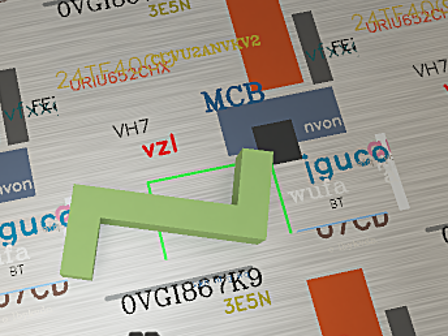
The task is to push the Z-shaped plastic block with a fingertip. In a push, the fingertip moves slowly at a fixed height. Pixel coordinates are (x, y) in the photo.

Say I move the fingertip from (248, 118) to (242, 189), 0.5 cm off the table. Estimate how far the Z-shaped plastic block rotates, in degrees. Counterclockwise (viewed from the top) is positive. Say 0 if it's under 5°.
-18
